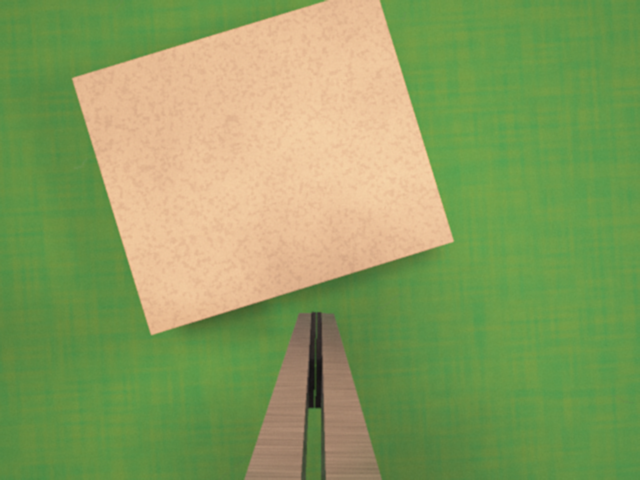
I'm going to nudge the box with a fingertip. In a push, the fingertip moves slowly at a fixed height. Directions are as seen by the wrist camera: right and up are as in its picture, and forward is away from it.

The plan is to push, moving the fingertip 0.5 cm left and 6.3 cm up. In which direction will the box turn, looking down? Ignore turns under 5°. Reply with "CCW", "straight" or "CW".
CCW

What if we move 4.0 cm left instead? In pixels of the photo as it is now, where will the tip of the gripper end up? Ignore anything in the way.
[214, 332]

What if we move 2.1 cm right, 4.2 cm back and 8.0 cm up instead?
[389, 81]
